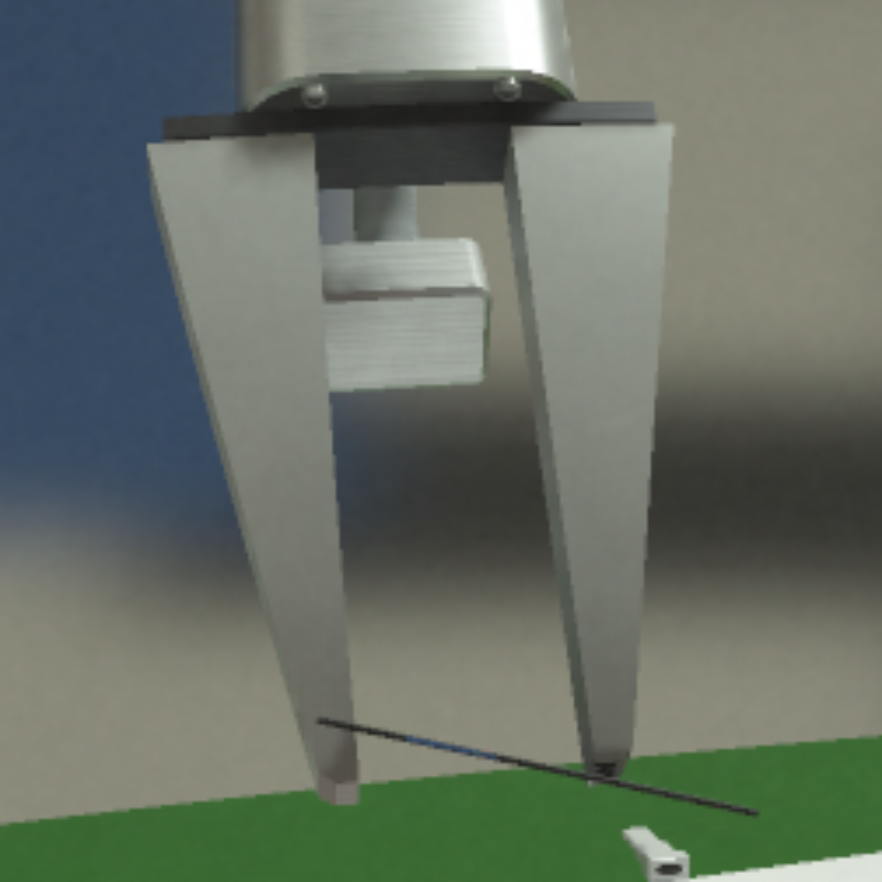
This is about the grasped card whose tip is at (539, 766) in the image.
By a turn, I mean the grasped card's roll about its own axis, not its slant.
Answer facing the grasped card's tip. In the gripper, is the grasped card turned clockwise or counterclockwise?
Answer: Clockwise
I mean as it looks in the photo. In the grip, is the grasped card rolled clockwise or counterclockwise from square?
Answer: Clockwise
